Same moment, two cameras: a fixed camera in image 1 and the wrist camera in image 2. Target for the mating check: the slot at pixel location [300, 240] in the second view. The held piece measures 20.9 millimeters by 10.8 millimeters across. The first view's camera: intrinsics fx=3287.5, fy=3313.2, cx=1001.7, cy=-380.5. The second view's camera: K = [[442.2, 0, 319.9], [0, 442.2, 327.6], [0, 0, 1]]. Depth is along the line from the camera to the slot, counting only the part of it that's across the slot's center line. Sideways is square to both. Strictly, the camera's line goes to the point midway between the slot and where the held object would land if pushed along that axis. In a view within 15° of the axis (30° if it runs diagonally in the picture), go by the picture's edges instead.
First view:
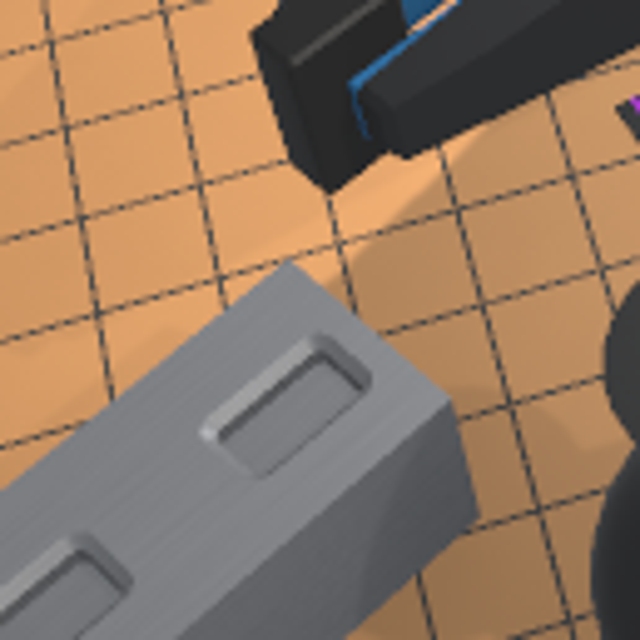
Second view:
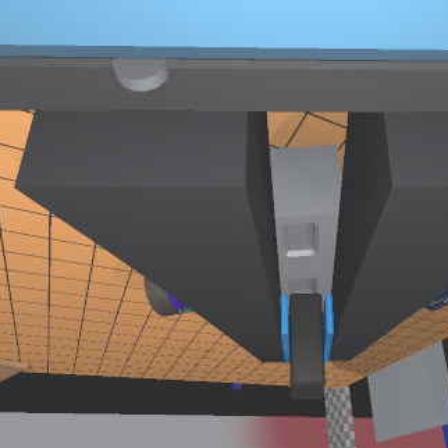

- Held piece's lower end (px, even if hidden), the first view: (362, 142)
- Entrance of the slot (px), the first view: (287, 405)
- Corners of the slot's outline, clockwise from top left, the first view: (209, 429), (316, 340), (364, 381), (256, 472)
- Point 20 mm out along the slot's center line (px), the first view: (265, 333)
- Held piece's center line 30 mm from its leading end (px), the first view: (323, 12)
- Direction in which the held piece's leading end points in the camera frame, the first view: [0.06, 0.74, 0.67]
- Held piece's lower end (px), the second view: (305, 305)
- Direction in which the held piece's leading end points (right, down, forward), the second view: [-0.04, -0.93, 0.37]
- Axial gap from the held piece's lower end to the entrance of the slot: 43 mm
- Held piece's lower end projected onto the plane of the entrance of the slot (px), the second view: (296, 205)
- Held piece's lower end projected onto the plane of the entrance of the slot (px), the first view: (403, 303)
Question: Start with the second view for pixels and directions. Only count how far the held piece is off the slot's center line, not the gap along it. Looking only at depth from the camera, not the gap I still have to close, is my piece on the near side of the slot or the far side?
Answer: It's on the near side.
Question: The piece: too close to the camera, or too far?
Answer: Too close
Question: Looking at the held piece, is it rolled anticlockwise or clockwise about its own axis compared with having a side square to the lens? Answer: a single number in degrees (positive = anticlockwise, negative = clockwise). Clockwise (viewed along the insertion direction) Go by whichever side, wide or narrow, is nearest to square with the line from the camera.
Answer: -1
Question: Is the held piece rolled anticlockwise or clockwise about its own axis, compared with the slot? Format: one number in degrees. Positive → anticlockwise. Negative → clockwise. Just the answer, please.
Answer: -2
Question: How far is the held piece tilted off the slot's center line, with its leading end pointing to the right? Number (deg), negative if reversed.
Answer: +3
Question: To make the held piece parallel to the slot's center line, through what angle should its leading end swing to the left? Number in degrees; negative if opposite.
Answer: +3
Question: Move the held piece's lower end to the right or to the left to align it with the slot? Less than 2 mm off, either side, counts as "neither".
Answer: neither
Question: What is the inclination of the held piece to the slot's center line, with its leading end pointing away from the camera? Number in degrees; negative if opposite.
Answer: 0
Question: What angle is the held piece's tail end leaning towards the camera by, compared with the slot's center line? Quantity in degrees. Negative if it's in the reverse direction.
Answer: 0
